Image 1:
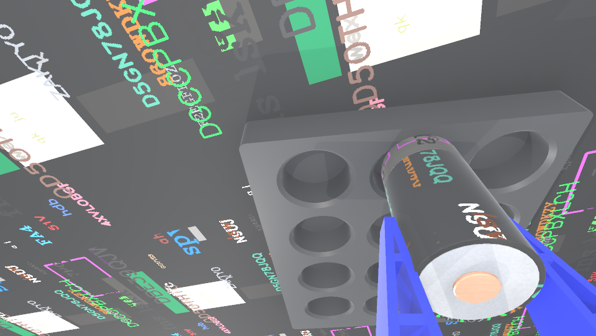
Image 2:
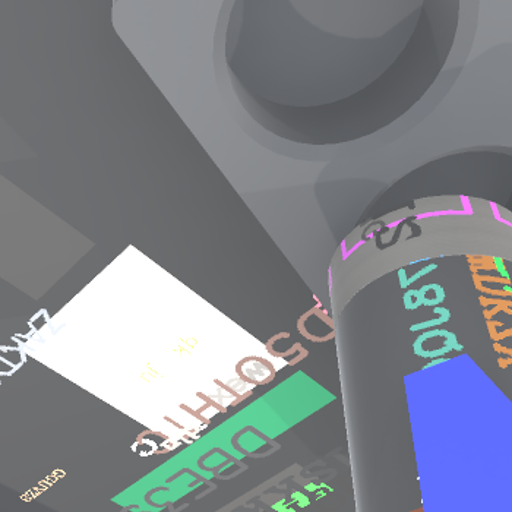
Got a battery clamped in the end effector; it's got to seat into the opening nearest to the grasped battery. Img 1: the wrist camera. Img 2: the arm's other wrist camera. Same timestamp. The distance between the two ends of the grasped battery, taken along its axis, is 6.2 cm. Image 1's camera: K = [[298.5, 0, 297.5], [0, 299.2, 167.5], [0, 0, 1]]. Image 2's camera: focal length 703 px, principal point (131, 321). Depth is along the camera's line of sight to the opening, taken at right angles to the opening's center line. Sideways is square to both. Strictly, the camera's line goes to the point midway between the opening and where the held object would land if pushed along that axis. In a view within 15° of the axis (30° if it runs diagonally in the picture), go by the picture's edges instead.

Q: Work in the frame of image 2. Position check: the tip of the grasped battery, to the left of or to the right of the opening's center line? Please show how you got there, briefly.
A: Tip at (425, 267), opening at (455, 243)
Gap along the axis ≈ 4.0 mm
Pushed straight in, it lands at (418, 253)
Its miss has a component of 37.0 px to the left
Scale that way ≈ 6.1 px/mm
Offset = 37.0 / 6.1 = 6.1 mm
Answer: Left

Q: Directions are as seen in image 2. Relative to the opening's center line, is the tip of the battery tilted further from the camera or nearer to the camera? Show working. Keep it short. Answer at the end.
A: Tip at (425, 267)
10 mm back along its center line: (435, 310)
If it were straight, that would be at (444, 302)
The difference has a component of 3.8 px further from the camera
At about 4.41 px/mm, that's 3.8 / 4.41 = 0.9 mm
Its back end leans asin(0.9 / 10) = 5° that way, so its tip points nearer to the camera
Answer: Nearer

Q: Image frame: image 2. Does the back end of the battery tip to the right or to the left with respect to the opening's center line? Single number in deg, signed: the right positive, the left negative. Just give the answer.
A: -10
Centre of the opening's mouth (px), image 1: (410, 173)
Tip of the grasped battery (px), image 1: (419, 168)
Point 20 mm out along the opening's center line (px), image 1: (424, 205)
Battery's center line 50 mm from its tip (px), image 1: (460, 254)
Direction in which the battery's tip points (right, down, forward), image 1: [0.11, -0.50, 0.86]
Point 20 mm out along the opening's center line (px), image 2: (500, 315)
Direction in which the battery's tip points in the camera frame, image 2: [0.09, -0.77, 0.64]
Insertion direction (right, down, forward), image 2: [0.00, -0.64, 0.76]
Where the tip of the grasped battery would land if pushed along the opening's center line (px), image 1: (416, 162)
